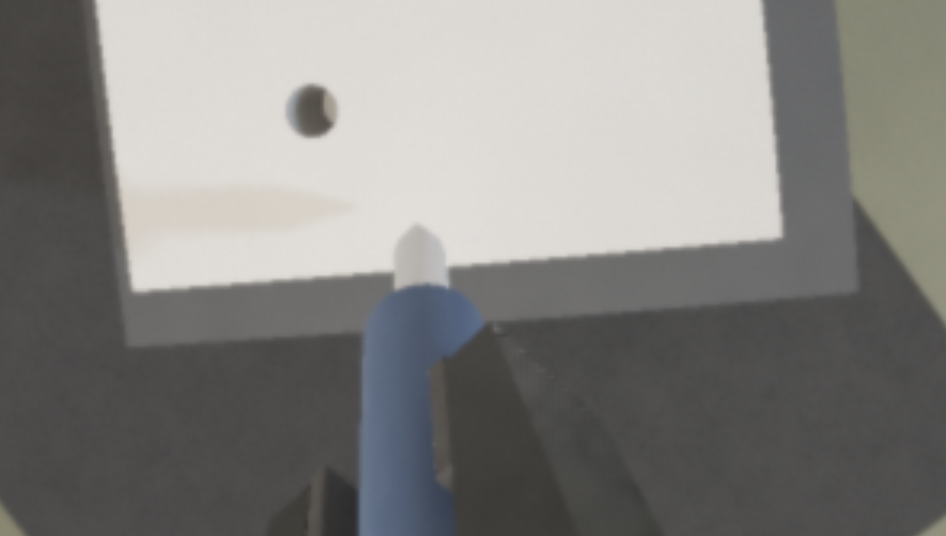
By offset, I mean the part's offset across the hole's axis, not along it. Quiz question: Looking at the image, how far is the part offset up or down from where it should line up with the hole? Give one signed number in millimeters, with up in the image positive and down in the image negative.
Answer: -12.3 mm

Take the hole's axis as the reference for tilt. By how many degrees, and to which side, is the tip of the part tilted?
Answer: 11° to the left

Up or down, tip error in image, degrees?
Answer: Up 13°

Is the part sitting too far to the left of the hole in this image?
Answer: No
